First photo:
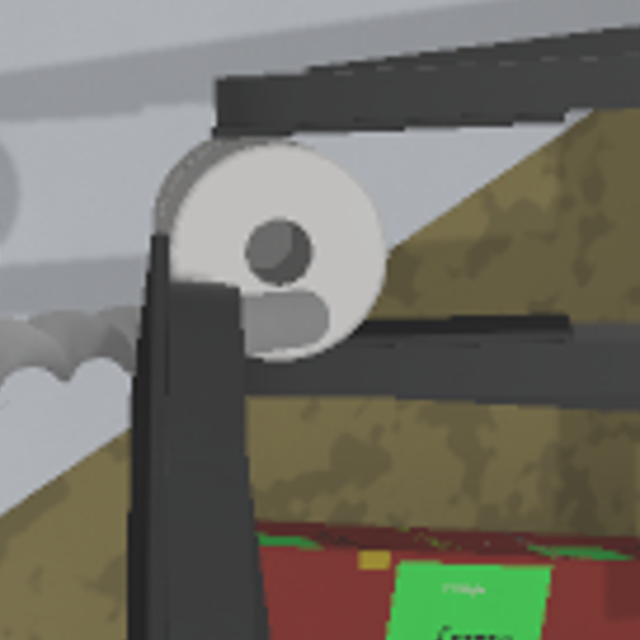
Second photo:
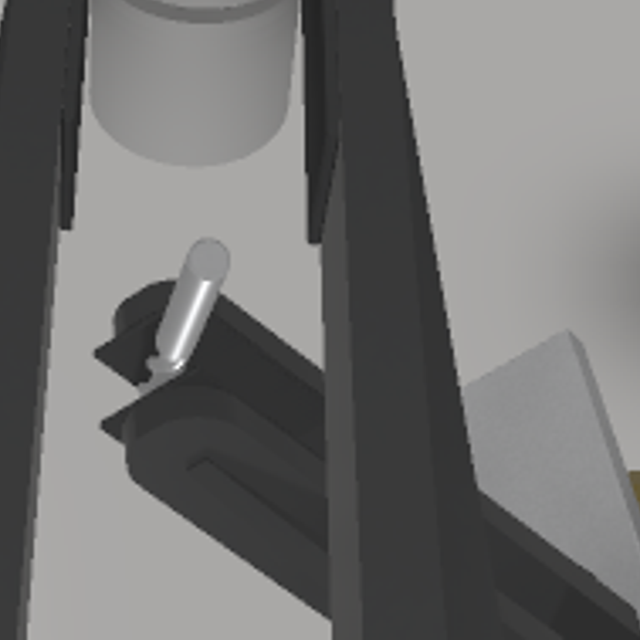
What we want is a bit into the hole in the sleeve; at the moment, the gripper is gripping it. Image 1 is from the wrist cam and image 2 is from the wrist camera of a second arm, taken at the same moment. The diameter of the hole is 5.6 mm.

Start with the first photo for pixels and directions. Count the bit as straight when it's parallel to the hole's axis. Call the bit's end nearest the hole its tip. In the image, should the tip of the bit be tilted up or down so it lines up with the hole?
up
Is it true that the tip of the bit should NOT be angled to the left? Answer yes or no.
no
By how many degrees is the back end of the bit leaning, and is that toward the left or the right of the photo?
23°, toward the left.
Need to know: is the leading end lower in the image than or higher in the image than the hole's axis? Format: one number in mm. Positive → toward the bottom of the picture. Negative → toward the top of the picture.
3.1
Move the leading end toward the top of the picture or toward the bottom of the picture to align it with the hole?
up
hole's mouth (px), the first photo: (279, 252)
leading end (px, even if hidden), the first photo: (303, 317)
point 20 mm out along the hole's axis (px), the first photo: (305, 274)
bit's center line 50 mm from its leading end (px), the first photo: (51, 348)
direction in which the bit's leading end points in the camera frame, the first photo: [0.42, 0.02, 0.91]
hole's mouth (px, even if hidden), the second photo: (188, 97)
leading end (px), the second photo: (209, 258)
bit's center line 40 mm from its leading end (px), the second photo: (162, 371)
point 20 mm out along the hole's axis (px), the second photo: (178, 249)
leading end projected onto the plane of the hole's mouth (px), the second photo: (223, 95)
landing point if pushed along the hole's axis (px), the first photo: (276, 290)
